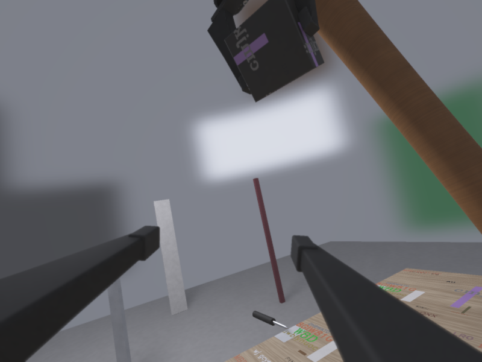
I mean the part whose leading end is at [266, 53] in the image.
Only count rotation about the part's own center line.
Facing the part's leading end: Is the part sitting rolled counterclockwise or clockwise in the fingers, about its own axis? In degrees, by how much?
Clockwise, 10°

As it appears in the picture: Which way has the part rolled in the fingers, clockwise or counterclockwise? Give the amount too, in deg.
Clockwise, 10°

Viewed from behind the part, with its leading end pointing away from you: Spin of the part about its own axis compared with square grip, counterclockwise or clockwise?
Counterclockwise
